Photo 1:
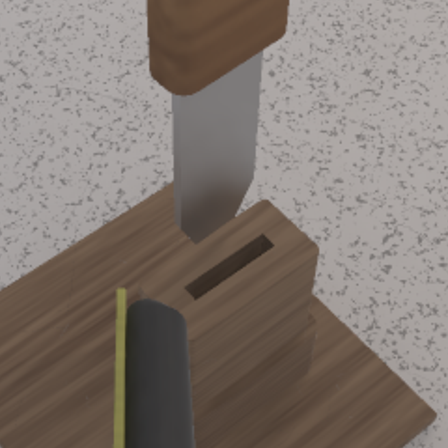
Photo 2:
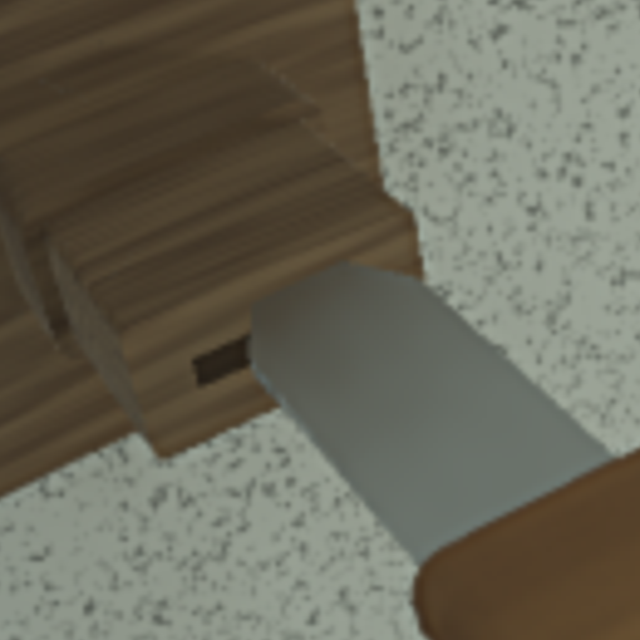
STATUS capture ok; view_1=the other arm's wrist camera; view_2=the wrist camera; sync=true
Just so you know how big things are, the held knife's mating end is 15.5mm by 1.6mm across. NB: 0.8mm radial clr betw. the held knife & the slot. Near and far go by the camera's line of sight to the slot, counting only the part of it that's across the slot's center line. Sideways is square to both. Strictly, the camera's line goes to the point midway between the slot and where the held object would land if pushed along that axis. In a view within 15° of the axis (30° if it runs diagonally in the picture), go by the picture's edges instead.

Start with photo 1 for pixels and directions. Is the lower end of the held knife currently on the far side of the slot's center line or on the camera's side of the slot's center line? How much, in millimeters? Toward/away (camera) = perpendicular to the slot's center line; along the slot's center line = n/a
Far side, 5.3 mm
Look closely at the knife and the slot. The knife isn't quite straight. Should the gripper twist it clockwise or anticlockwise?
clockwise
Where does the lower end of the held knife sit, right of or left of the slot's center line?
Left
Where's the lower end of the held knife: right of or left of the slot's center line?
Left
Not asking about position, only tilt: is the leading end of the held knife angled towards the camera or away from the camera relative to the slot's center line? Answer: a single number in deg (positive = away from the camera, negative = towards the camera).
0
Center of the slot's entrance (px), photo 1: (229, 266)
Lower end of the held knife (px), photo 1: (214, 229)
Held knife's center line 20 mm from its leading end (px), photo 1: (216, 151)
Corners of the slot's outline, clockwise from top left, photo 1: (183, 287), (262, 233), (275, 245), (195, 300)
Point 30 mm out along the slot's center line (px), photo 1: (235, 148)
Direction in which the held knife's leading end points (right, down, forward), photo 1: [0.03, 0.63, 0.78]
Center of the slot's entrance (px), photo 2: (284, 334)
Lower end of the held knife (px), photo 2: (298, 285)
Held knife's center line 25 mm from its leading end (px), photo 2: (433, 423)
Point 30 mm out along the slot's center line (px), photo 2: (441, 507)
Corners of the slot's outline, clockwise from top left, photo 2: (191, 359), (367, 282), (373, 312), (199, 388)
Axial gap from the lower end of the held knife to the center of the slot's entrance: 2.8 mm
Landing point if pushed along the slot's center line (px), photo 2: (286, 272)
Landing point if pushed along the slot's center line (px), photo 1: (213, 239)
